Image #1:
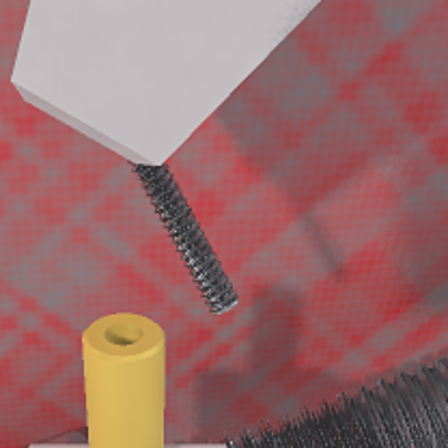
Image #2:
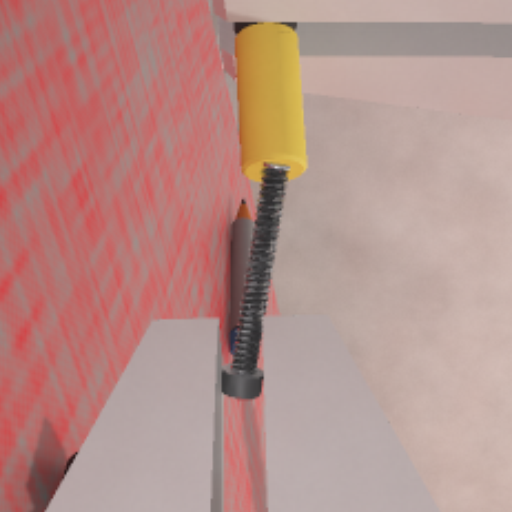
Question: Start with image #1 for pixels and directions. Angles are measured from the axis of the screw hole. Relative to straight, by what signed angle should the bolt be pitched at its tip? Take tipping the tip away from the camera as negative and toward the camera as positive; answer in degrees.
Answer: -14°

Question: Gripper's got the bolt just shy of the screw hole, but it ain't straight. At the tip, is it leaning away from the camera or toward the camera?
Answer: Toward

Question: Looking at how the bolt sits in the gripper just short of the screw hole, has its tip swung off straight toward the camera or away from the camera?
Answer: Its tip has swung 14° toward the camera.

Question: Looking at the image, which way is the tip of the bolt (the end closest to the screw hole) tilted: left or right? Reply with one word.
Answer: right

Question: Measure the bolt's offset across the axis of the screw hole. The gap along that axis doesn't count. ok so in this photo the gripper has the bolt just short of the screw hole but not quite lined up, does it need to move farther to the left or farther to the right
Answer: farther to the left

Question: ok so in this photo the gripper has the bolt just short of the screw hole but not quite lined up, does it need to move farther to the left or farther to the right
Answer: farther to the left
